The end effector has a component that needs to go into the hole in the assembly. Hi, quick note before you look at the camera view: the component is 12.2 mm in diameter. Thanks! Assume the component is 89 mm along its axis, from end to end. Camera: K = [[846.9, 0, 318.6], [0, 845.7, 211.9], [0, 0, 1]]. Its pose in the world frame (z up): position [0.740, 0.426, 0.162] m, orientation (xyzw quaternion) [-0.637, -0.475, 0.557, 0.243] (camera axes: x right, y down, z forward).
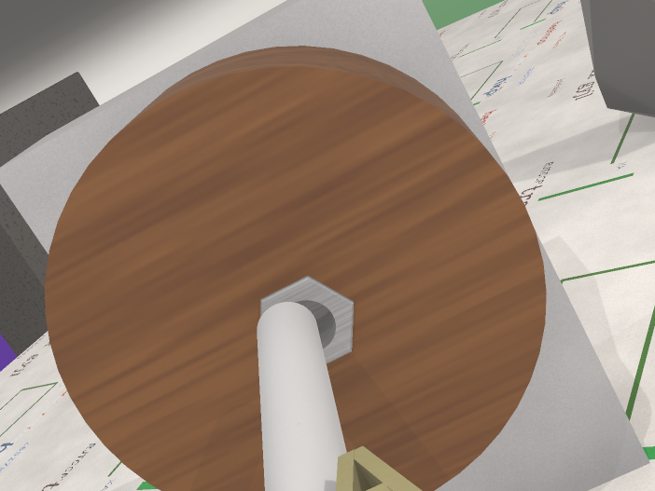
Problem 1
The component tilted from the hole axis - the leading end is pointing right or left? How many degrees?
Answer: left, 5°

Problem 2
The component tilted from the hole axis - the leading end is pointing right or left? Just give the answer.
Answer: left

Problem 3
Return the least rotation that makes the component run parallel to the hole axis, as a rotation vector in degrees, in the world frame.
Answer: [0, 0, -6]

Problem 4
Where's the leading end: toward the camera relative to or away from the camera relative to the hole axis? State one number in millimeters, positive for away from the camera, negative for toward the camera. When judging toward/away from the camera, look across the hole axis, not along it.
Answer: -3.2

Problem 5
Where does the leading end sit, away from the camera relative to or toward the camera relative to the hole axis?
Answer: toward

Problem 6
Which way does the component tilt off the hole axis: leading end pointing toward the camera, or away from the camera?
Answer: away

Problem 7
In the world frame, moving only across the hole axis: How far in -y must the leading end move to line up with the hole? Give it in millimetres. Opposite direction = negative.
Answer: -1.6

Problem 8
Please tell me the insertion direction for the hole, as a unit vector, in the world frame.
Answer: [-1.00, -0.08, 0.00]

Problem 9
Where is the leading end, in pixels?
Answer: (287, 330)

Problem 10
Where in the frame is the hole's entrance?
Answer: (306, 327)

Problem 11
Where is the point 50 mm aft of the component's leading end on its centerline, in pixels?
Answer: (306, 464)

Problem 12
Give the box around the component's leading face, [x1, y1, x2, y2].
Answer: [257, 302, 317, 358]

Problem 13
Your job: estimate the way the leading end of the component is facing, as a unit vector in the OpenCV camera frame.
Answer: [-0.09, -0.25, 0.96]

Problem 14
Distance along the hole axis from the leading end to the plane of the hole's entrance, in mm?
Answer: 8.8 mm

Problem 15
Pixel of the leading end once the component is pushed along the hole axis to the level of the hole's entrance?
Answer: (288, 312)

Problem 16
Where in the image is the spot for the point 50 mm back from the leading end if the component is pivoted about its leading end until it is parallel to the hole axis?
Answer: (274, 480)
